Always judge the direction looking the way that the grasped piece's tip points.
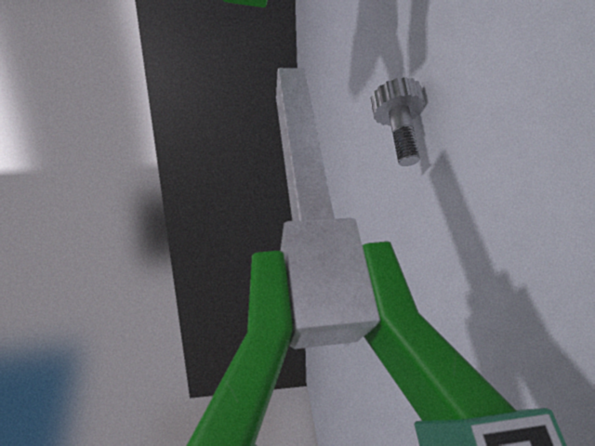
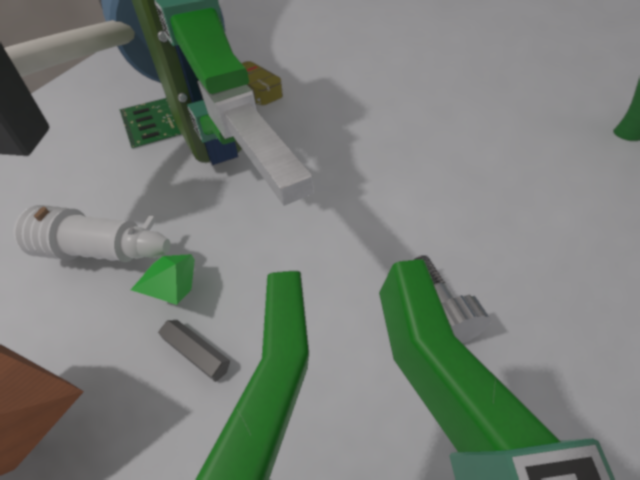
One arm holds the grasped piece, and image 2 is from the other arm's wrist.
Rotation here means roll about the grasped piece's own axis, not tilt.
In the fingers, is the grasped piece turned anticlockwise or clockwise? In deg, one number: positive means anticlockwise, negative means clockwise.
-3
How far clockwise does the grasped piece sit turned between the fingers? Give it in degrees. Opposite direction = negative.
3
